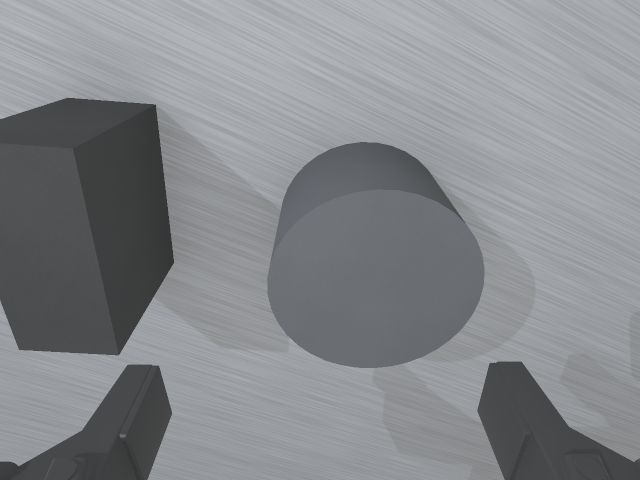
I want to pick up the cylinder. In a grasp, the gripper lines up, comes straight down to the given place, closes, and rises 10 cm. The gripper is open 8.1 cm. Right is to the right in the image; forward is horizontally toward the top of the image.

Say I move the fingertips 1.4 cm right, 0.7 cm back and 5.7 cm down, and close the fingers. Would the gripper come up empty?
No.
